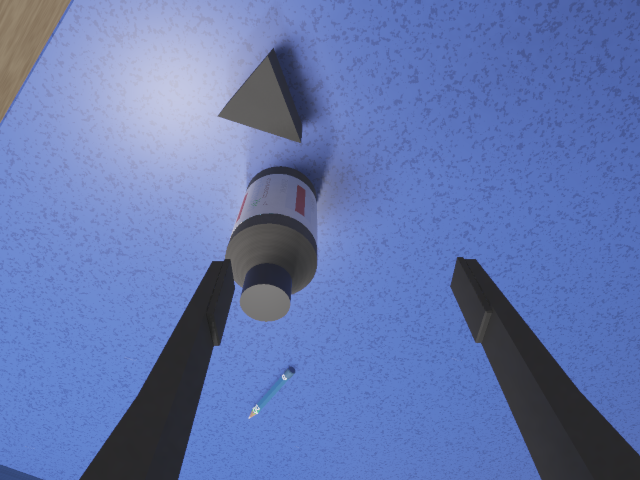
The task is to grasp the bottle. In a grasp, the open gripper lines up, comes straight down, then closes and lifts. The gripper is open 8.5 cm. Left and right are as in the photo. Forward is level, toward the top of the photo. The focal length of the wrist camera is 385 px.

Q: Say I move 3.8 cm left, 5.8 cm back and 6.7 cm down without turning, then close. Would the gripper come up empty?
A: No.
